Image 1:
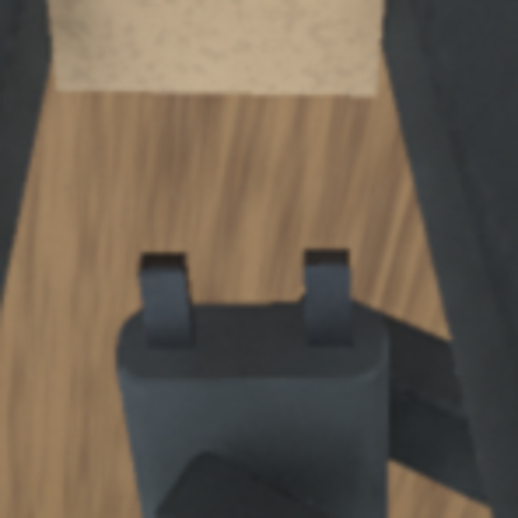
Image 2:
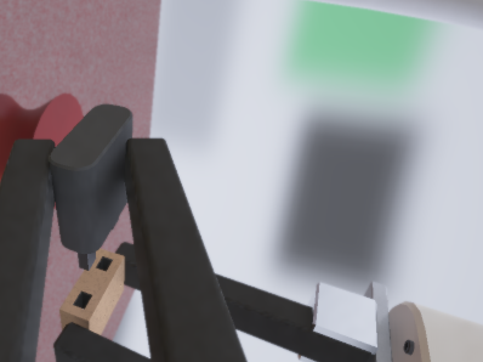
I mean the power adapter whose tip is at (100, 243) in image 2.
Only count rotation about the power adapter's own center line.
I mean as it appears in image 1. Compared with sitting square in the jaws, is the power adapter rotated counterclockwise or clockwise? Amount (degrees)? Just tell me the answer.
Counterclockwise, 26 deg
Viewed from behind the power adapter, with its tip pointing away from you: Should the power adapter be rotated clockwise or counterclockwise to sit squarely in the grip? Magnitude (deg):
Counterclockwise, 26 deg
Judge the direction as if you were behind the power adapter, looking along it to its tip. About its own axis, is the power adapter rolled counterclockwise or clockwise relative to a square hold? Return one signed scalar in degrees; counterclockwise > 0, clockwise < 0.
-26
